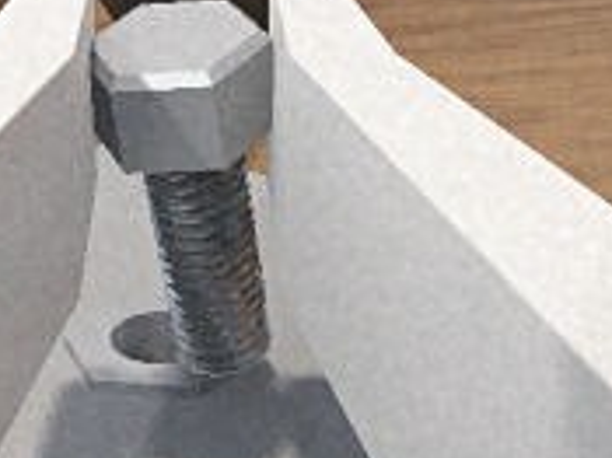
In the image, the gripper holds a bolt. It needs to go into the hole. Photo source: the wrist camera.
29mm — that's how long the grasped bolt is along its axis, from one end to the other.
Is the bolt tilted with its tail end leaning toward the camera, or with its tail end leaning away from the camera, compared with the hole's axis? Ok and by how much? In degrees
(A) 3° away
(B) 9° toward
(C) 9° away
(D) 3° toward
B

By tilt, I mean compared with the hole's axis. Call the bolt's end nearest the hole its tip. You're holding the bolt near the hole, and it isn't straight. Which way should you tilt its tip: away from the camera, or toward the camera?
toward

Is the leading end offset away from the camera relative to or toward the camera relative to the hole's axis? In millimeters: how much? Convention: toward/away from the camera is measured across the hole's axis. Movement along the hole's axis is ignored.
Toward, 3.4 mm

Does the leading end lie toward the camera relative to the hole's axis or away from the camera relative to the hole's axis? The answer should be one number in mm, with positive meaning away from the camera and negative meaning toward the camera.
-3.4

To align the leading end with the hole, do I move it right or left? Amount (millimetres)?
Left, 5.2 mm

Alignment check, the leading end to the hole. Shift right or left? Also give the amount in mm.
Left, 5.2 mm

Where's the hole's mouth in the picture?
(161, 336)

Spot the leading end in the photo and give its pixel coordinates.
(224, 347)

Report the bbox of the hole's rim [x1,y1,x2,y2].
[109, 311, 212, 363]

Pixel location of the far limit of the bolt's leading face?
(222, 318)

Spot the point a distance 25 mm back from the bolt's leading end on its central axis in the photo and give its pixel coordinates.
(179, 79)

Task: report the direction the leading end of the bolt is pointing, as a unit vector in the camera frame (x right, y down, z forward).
[0.15, 0.88, 0.46]

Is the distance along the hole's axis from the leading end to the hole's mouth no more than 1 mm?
Yes

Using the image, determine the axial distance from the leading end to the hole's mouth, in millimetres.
0.9 mm

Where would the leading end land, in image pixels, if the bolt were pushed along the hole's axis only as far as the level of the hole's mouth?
(224, 357)

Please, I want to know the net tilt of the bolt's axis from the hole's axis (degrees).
11°
